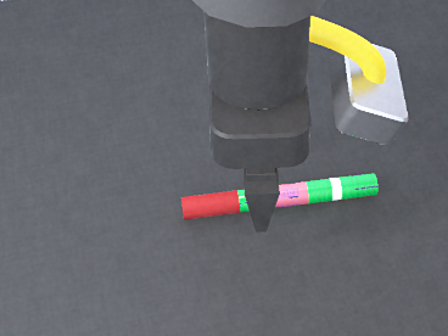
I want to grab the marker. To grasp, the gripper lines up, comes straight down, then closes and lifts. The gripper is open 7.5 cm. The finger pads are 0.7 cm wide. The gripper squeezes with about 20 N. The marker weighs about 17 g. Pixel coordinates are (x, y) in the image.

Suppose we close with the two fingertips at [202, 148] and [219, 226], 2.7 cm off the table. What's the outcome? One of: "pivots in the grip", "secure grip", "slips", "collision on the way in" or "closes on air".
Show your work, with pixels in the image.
Way in: clear.
Between the pads: nothing. They close 1.1 cm short of it.
Answer: closes on air
